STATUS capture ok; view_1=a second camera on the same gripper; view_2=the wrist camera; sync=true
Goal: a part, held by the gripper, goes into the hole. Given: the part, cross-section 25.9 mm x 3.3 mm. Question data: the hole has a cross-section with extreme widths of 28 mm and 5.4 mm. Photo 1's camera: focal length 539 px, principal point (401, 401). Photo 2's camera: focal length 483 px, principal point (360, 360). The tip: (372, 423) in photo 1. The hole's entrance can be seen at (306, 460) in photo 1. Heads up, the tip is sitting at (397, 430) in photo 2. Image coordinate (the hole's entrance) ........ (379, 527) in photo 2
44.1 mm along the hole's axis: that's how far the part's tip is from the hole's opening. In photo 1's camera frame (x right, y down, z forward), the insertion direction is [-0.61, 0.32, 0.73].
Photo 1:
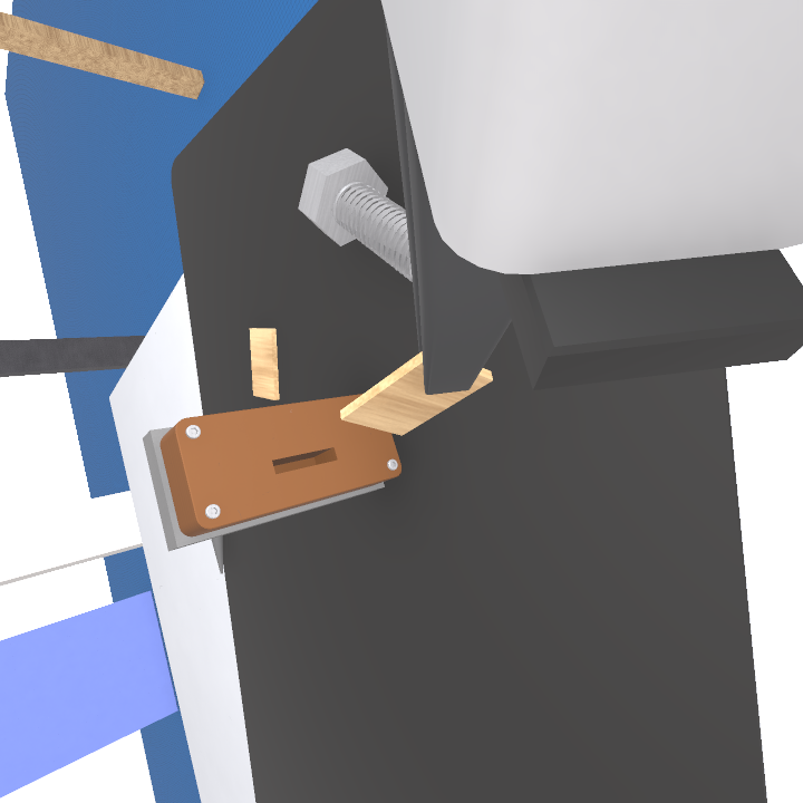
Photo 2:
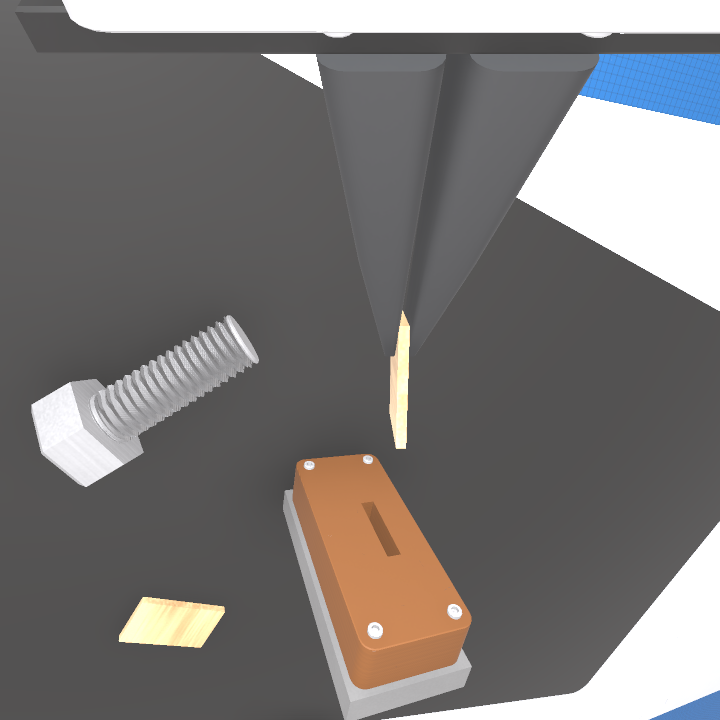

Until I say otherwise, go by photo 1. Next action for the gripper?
Tilt the part's rear end 5° toward the bottom of the picture and 9° nearer to the camera, pivoting on its tip. Twist it 19° anticlockwise, as seen from its rear end. Move the part 0.9 mm toward the bottom of the picture and 1.3 mm nearer to the camera. Then guide it straight in.
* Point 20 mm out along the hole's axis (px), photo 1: (332, 446)
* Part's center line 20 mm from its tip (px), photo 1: (413, 396)
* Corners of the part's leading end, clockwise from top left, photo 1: (339, 410), (400, 427), (401, 435), (340, 420)
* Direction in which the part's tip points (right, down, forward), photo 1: [-0.66, 0.44, 0.61]
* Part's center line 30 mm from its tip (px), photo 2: (399, 348)
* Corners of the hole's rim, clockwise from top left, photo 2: (361, 503), (373, 501), (400, 554), (387, 556)
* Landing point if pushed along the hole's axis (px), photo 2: (376, 525)
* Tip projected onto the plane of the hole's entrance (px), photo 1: (307, 456)

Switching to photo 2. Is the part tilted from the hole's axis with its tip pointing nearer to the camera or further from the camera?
Nearer

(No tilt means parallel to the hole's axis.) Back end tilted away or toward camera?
away

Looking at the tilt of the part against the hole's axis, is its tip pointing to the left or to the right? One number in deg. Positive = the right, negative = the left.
10
